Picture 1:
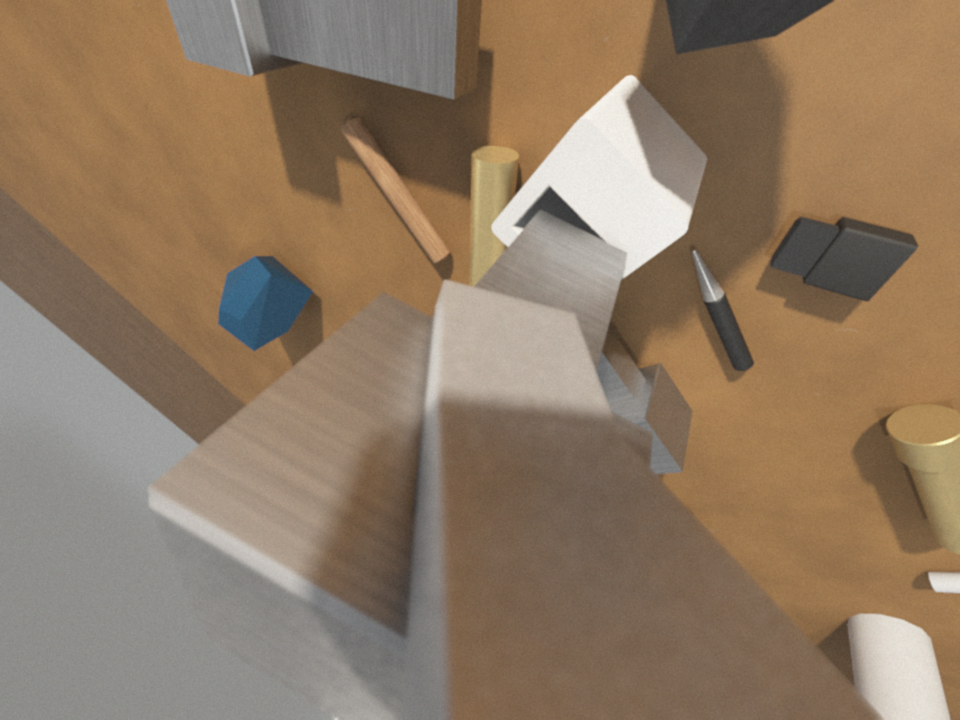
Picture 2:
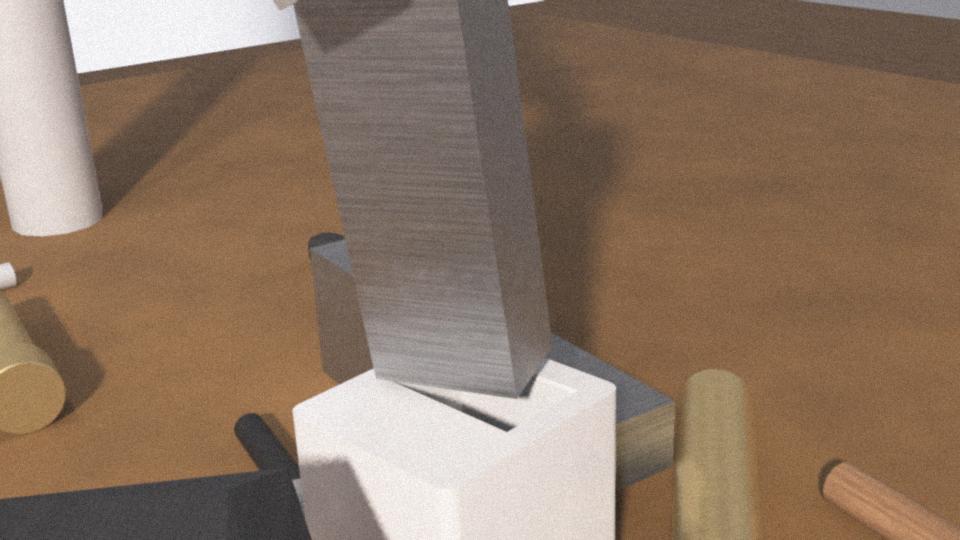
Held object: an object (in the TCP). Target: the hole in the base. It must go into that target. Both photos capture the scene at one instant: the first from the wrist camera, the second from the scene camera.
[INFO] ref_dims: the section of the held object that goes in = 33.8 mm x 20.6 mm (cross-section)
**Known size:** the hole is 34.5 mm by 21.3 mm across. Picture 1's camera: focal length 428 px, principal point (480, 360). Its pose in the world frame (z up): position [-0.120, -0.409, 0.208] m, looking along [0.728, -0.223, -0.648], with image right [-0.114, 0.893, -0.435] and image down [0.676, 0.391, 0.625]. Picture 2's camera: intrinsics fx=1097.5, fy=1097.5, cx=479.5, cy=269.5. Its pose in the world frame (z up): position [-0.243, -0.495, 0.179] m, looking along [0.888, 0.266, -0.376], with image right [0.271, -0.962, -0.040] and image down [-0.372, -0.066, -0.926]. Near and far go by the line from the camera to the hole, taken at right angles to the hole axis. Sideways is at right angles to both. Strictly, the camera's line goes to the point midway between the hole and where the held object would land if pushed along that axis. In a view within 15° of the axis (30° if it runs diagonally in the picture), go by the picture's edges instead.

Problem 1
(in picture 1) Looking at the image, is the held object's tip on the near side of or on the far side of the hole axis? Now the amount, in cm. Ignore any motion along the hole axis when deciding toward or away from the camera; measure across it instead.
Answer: far side, 0.11 cm

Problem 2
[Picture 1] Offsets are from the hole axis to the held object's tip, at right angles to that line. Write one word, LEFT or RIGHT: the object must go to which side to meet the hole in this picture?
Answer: LEFT

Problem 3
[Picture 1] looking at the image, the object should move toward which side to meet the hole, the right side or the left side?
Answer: the left side

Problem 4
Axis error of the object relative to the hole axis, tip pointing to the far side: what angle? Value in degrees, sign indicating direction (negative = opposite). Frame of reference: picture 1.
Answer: 8

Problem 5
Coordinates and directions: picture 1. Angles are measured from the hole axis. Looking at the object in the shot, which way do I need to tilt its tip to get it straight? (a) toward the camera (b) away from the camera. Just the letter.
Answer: a

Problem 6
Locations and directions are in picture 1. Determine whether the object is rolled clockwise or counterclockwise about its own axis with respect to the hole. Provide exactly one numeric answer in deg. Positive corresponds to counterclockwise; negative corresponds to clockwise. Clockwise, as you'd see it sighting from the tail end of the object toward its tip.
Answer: 19

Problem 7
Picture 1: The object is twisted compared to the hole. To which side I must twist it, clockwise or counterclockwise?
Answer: Clockwise

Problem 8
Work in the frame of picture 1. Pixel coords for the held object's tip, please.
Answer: (570, 256)

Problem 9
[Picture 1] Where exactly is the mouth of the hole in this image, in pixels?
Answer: (564, 241)

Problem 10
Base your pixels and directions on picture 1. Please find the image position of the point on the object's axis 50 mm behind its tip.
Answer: (534, 324)

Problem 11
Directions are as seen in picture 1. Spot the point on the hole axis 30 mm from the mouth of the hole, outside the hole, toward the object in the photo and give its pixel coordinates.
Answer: (535, 283)

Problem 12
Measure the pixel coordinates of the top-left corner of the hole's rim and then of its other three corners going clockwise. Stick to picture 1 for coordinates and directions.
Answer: (549, 186), (619, 257), (577, 289), (513, 227)

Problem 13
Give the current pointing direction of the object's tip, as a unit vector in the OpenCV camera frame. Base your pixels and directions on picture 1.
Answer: [0.36, -0.56, 0.75]

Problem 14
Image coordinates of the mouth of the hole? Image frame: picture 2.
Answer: (481, 385)

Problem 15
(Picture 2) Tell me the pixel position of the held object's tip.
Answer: (464, 362)

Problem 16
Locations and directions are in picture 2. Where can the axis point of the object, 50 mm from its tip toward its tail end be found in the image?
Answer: (428, 153)

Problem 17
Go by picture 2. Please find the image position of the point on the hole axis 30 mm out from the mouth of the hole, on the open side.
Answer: (475, 257)

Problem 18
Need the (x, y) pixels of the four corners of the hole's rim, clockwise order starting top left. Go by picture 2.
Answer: (391, 379), (459, 346), (573, 390), (506, 430)

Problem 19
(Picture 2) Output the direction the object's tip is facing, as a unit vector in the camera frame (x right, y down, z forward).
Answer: [0.14, 0.87, 0.47]

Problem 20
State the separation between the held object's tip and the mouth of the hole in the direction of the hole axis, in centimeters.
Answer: 0.40 cm

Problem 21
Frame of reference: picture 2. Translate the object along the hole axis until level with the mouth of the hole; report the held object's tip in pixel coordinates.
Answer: (465, 378)

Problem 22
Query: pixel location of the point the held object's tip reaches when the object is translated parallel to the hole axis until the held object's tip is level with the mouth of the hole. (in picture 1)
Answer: (573, 251)

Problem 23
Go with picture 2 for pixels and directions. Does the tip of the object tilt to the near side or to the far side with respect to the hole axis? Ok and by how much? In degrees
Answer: far side, 6°

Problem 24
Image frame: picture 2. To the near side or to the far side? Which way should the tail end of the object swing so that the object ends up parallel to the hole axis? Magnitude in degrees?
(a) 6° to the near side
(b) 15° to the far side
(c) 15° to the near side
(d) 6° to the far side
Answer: d

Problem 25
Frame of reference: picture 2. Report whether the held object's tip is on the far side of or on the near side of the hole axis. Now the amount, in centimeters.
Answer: far side, 0.35 cm

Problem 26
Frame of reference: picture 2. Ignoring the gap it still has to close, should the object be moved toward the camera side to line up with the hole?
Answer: Yes
